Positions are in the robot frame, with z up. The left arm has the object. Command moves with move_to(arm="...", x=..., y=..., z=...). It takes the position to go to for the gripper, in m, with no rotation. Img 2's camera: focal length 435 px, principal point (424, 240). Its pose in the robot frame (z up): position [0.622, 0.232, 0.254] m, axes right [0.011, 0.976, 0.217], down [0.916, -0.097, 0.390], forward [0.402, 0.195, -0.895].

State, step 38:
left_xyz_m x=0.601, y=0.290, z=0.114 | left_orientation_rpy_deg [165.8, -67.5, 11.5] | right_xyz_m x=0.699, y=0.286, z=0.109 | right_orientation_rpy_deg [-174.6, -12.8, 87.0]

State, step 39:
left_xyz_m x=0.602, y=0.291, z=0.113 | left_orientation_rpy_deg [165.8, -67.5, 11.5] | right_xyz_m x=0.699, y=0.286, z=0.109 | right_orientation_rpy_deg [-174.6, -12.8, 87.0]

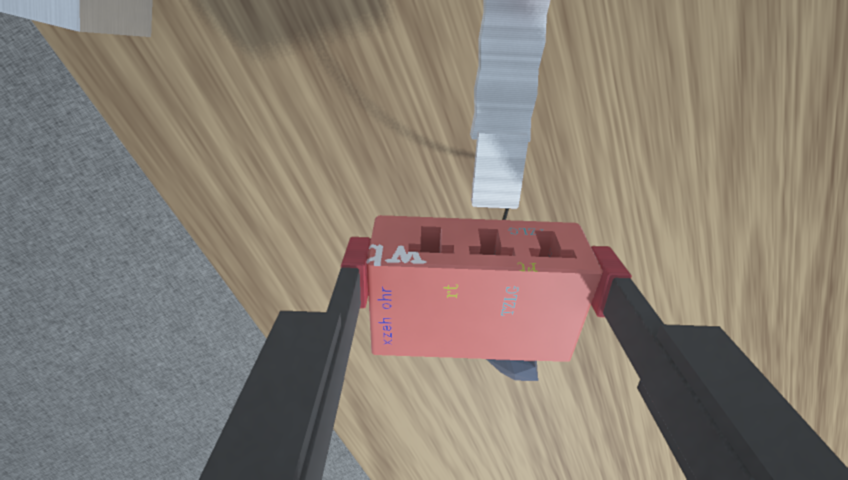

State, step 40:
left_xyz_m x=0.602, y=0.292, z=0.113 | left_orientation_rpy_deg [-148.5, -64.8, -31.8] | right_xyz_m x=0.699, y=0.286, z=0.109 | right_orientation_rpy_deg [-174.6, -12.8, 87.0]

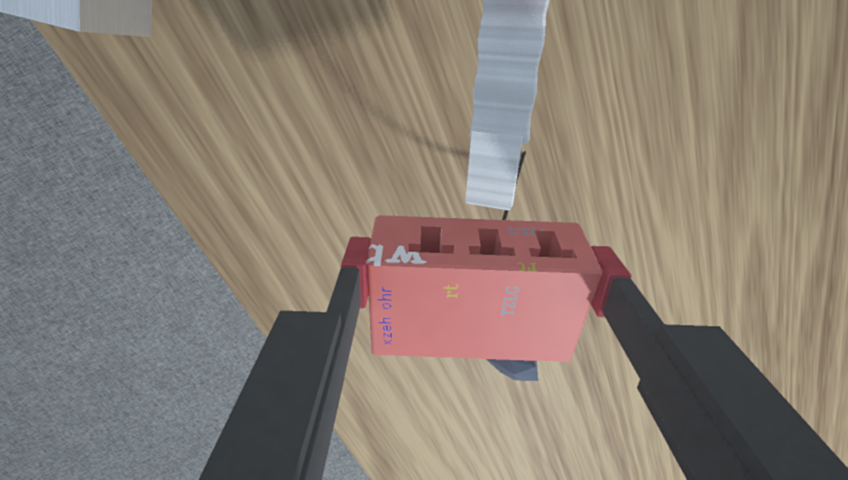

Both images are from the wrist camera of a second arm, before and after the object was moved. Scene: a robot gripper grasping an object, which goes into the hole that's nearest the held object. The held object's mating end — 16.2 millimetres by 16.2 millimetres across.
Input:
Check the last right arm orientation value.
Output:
[-174.6, -12.8, 87.0]
